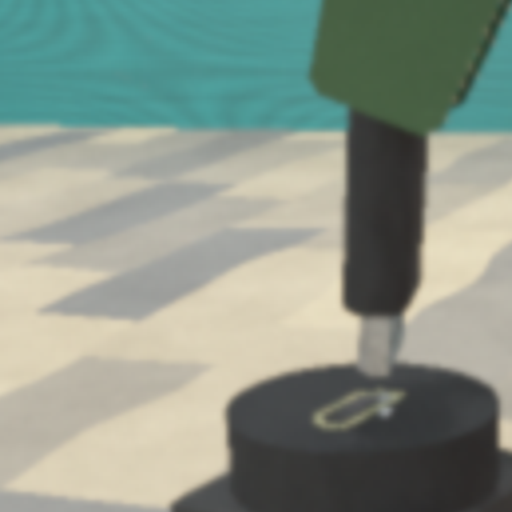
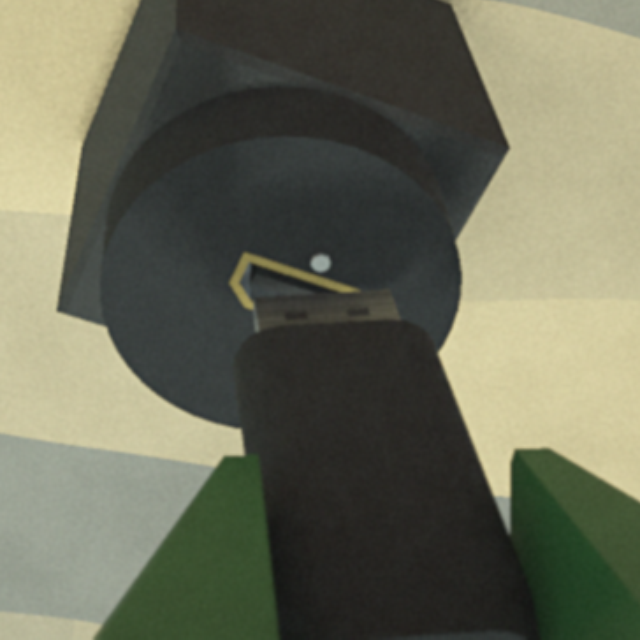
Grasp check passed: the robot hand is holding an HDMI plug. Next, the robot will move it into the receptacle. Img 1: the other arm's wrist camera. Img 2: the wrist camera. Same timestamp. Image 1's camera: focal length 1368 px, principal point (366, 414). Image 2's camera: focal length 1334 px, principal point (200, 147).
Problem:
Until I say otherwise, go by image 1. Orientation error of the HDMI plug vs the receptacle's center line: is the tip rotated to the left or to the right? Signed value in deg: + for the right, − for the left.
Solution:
-4
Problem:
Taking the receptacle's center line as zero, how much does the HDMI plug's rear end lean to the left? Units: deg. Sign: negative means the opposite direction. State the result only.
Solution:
-4
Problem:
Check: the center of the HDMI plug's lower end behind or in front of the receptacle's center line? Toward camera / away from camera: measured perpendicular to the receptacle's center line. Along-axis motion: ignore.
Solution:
In front
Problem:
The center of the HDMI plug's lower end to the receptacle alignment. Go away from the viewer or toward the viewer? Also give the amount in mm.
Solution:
Away, 2 mm
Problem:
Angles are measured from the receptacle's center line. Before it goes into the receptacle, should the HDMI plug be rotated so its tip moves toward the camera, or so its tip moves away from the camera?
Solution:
It should be rotated so its tip moves toward the camera.
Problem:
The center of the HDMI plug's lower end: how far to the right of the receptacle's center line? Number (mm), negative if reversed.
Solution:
4
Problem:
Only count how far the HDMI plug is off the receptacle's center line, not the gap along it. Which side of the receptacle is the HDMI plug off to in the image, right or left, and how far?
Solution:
Right, 4 mm
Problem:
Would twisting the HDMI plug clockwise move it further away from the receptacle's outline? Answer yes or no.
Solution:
No
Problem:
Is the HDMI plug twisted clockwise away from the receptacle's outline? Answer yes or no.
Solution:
No
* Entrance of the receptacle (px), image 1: (355, 408)
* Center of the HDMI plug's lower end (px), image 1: (379, 358)
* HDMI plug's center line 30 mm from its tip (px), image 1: (388, 142)
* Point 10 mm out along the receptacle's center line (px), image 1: (352, 340)
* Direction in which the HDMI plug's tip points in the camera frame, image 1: [-0.04, 0.92, 0.40]
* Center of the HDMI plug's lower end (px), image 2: (321, 310)
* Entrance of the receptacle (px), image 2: (301, 298)
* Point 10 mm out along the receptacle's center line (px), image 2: (307, 355)
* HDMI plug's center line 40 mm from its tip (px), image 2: (393, 589)
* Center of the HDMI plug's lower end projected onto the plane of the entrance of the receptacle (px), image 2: (315, 266)
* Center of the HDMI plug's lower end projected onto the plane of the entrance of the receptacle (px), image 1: (381, 412)
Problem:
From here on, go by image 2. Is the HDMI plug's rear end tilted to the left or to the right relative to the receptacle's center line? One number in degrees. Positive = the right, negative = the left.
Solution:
4
